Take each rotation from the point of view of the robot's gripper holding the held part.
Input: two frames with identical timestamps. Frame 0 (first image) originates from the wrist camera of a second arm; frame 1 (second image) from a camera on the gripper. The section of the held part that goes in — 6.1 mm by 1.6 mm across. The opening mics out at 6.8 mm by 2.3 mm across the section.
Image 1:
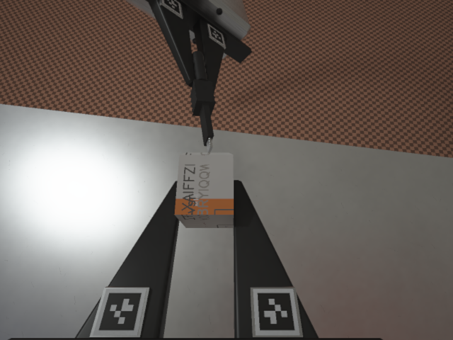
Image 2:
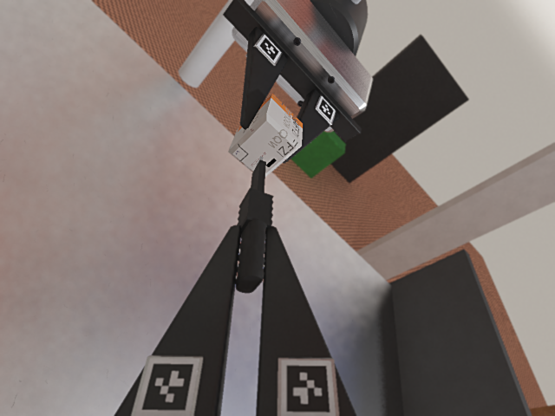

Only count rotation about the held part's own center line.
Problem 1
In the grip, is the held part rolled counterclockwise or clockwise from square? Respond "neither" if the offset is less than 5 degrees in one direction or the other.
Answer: Clockwise
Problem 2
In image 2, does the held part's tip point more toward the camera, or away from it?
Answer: Away
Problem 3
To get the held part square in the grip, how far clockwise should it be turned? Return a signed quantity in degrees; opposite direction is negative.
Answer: -25
